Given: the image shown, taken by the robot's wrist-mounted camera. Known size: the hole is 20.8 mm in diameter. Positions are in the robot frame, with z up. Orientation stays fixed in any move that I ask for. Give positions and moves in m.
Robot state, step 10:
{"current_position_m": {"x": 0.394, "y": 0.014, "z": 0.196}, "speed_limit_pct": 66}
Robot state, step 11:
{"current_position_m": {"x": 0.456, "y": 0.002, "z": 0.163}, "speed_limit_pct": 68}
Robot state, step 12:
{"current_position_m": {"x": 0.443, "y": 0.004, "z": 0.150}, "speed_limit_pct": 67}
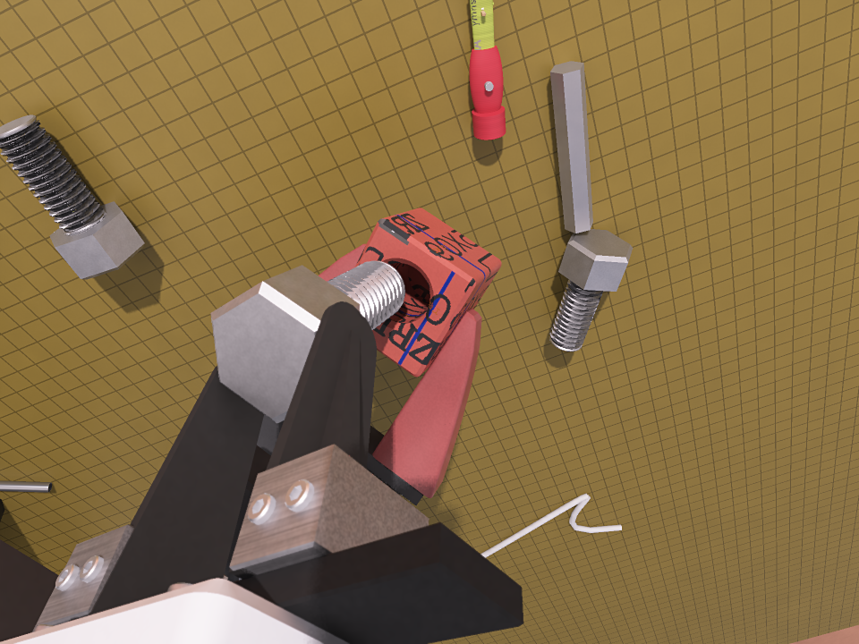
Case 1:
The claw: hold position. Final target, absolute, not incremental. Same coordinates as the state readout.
{"x": 0.443, "y": 0.004, "z": 0.150}
